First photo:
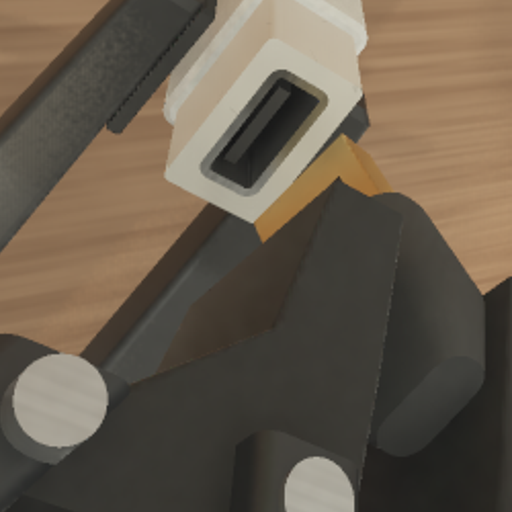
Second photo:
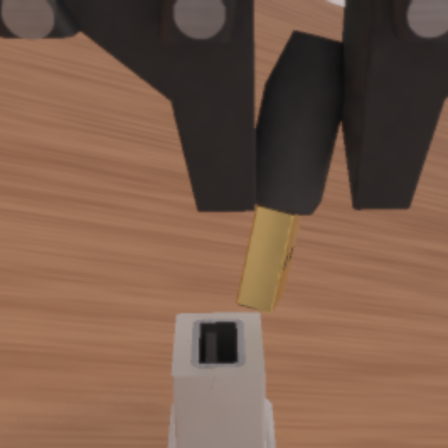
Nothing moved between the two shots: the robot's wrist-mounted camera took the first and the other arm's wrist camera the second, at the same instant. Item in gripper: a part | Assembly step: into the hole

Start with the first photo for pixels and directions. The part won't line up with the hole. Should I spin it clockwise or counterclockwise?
Spin it 11° counterclockwise.

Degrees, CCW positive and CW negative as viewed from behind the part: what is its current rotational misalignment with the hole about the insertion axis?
-11°

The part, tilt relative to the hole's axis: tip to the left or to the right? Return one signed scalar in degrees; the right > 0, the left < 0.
-15

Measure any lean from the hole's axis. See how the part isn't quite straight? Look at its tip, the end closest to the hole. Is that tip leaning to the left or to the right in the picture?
Left

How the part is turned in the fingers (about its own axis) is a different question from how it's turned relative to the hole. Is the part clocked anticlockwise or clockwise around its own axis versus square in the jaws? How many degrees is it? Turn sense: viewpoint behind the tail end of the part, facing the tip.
clockwise, 11°

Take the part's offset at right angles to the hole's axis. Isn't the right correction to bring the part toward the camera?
Yes

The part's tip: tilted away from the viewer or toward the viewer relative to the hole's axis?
toward
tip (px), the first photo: (312, 187)
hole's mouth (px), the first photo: (264, 134)
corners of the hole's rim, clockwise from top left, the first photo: (280, 75), (321, 99), (249, 190), (207, 168)
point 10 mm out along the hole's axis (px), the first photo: (262, 187)
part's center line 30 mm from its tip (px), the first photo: (429, 402)
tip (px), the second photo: (260, 298)
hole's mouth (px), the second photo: (218, 342)
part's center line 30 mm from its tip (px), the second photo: (318, 39)
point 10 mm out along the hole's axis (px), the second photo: (215, 266)
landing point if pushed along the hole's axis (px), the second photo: (261, 340)
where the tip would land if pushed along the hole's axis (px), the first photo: (310, 157)
